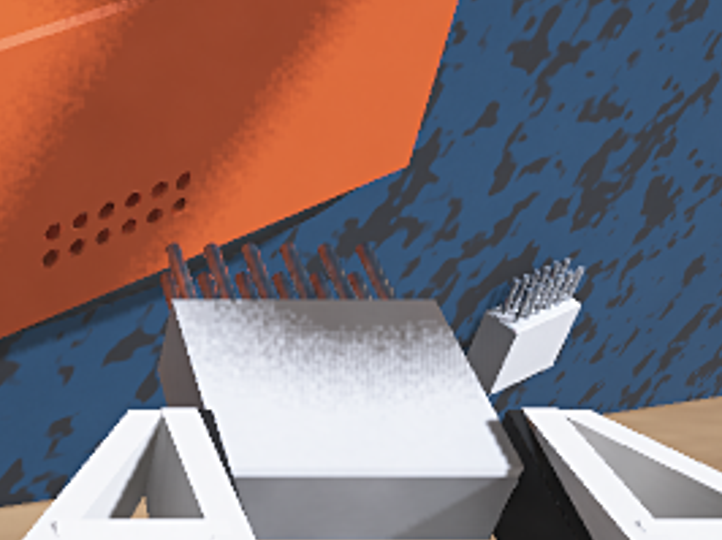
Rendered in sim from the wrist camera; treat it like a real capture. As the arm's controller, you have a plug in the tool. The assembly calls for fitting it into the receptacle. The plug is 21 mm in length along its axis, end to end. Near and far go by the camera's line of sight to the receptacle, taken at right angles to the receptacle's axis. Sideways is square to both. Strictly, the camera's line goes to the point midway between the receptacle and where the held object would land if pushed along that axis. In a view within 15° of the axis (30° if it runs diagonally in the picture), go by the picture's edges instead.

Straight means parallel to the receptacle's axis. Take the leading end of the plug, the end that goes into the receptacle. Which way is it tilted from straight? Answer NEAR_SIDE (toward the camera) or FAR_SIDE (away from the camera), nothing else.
FAR_SIDE
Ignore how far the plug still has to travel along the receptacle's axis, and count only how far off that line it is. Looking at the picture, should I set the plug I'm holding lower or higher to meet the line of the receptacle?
lower
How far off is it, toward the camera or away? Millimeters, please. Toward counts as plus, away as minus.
+4 mm
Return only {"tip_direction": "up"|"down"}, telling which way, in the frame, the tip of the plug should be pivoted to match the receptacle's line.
{"tip_direction": "down"}
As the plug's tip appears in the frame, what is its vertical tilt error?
Tip tilted up
